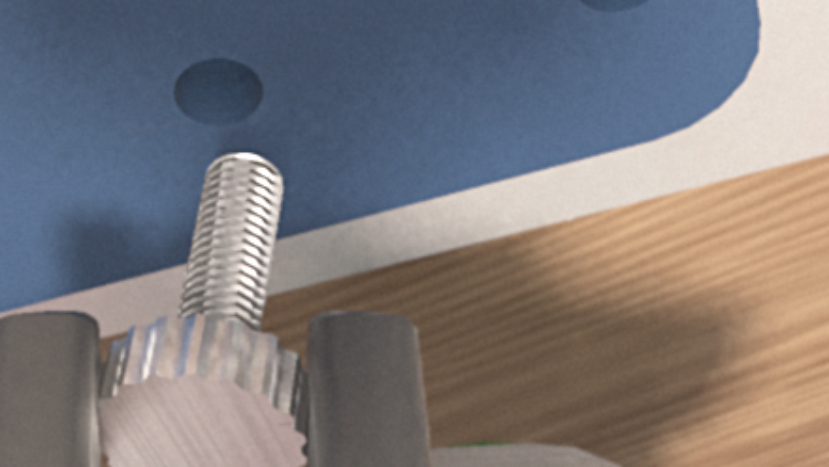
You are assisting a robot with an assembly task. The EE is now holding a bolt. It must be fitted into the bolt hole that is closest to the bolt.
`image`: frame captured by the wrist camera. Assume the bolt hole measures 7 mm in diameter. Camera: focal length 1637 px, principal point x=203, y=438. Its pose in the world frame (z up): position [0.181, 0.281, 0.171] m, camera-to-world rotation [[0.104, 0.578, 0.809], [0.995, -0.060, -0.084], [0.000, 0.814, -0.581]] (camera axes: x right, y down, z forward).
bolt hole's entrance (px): x=218, y=92
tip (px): x=244, y=179
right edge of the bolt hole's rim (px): x=263, y=92
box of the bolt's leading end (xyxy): [205, 151, 283, 206]
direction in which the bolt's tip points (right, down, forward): [0.14, -0.80, 0.58]
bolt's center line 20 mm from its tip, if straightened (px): x=249, y=394
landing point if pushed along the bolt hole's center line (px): x=242, y=79

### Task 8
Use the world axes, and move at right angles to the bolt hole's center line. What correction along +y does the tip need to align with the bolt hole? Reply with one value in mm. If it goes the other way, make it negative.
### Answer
-2.0

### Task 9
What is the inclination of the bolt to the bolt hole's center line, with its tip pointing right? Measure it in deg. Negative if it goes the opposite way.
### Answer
8

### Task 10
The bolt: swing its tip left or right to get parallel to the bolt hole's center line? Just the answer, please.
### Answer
left

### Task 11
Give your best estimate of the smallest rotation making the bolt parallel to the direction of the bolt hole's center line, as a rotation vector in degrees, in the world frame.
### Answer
[-8, 1, 0]

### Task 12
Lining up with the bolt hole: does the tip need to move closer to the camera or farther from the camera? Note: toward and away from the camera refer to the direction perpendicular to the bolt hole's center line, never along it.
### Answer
farther

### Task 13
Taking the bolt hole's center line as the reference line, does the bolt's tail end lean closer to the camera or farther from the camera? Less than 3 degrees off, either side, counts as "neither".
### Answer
neither

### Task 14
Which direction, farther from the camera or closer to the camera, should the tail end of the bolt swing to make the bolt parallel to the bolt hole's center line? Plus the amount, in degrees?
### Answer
0 degrees

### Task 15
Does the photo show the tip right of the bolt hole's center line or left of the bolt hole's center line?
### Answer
right

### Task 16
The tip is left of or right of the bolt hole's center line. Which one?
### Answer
right

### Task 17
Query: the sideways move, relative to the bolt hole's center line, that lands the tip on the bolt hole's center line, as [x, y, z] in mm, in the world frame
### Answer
[1.1, -2.0, 0.0]

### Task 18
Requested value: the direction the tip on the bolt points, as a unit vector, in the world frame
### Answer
[0.02, 0.14, -0.99]

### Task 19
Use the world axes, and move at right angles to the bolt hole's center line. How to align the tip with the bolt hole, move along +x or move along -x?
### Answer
+x
